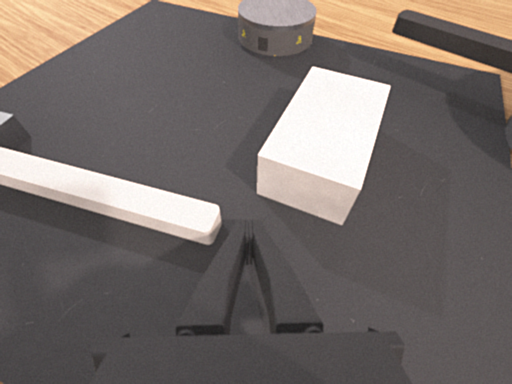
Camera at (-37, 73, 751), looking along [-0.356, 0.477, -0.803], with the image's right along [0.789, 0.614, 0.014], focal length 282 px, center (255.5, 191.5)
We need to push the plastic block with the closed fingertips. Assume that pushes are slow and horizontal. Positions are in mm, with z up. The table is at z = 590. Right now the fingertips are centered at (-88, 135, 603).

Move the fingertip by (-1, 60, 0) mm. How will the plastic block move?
It slides along with almost no turn.

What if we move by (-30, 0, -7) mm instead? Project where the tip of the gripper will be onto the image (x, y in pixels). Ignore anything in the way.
(213, 212)

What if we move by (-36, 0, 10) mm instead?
(202, 191)
